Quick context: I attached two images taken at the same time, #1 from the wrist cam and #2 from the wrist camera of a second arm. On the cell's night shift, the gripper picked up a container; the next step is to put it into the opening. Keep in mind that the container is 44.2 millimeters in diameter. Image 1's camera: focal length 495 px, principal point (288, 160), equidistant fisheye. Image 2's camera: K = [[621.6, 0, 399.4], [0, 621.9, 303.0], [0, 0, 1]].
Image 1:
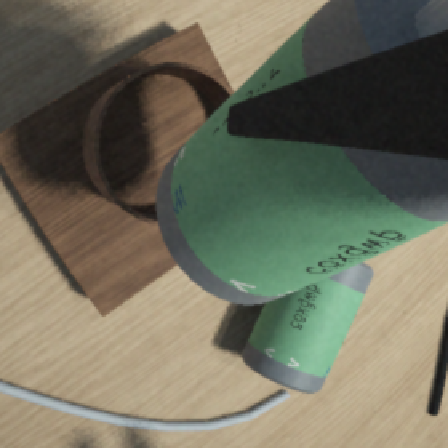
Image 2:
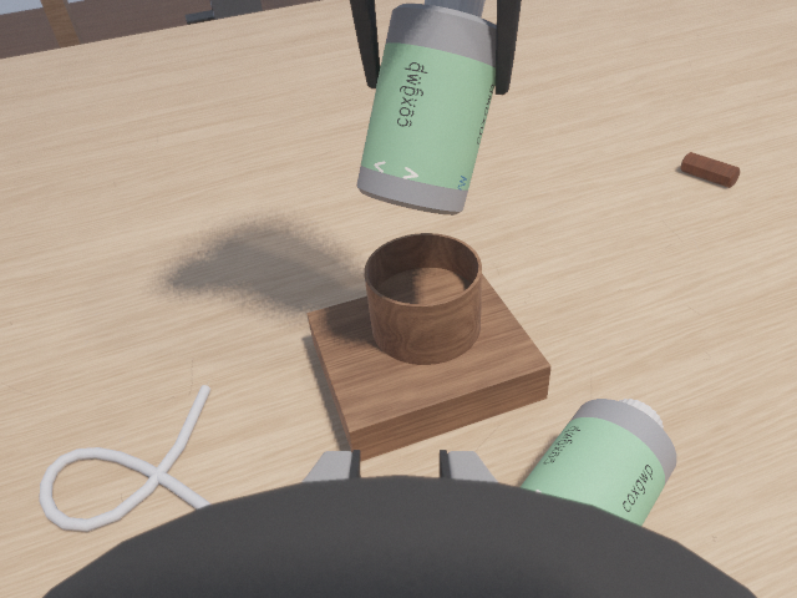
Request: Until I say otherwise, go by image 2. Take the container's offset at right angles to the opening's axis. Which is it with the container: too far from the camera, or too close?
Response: Too close to the camera, 18.2 mm.
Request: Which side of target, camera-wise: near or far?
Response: Near.
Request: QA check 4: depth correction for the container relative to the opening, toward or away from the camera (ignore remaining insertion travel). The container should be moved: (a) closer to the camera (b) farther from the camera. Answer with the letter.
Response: b
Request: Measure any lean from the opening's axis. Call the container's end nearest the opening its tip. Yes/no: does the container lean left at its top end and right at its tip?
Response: no
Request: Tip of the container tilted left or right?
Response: Left
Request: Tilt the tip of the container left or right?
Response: Right
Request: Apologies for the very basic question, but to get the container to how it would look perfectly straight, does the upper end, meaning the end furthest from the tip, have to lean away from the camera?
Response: No
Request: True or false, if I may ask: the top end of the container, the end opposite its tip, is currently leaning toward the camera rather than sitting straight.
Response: False
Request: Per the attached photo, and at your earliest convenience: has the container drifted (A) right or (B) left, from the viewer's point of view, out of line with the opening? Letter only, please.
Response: B
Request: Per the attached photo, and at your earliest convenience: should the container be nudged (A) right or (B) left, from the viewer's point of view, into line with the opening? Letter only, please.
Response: A
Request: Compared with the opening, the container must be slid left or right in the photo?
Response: Right
